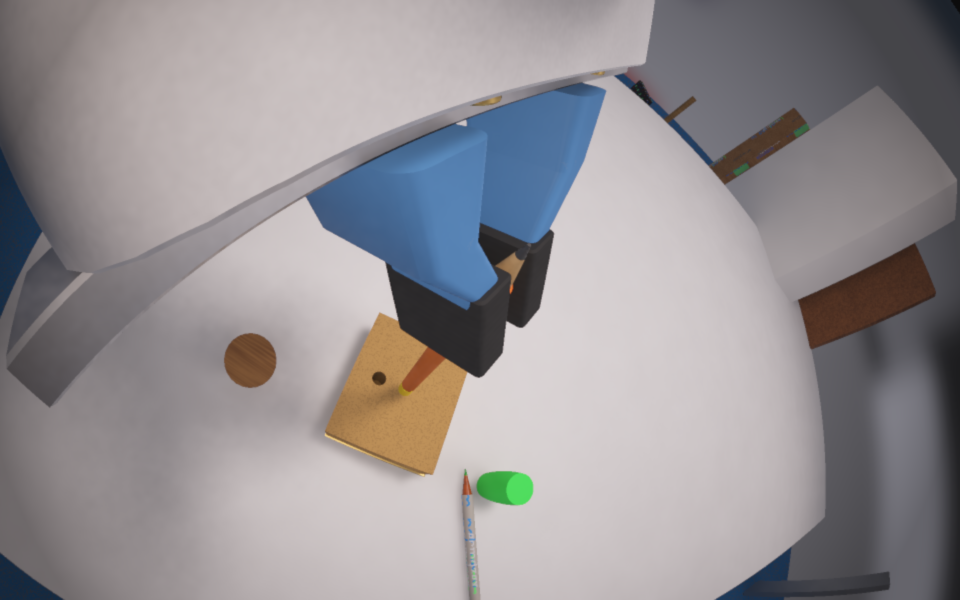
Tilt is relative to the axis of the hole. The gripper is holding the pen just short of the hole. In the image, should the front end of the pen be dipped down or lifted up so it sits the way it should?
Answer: down

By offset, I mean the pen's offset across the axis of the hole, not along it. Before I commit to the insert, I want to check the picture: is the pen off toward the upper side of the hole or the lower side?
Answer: It's off toward the lower side in the picture.

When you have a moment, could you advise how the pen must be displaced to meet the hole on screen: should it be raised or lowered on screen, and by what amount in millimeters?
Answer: Raised, 6 mm

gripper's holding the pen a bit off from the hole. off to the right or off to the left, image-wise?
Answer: to the right

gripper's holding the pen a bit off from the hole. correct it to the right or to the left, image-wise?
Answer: to the left
